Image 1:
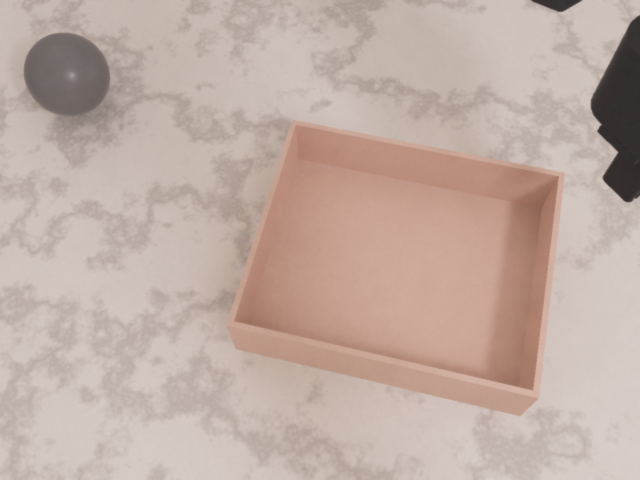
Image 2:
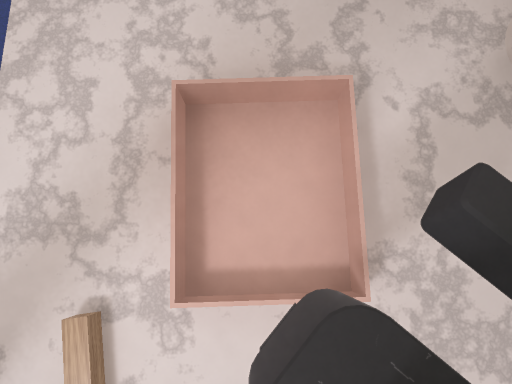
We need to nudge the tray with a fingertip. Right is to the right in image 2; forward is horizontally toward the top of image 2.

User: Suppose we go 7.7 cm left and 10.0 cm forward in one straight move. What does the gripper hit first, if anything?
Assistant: Nothing
